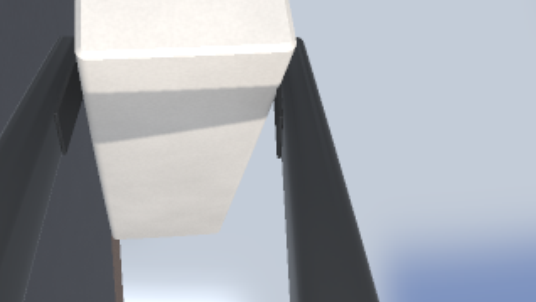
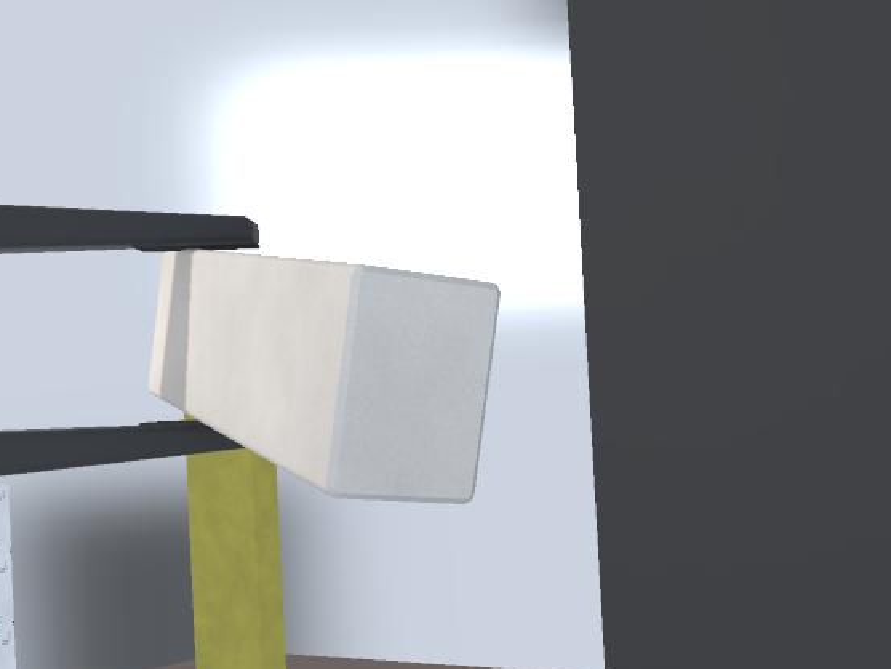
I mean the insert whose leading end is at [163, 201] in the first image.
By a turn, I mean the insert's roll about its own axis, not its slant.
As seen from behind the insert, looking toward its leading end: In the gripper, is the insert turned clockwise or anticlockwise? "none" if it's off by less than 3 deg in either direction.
anticlockwise
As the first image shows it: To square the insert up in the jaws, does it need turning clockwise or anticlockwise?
clockwise
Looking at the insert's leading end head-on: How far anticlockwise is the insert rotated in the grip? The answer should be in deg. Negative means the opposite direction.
-6.9
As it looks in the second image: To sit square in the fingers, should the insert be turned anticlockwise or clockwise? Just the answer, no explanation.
anticlockwise
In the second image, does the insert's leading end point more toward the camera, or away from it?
toward
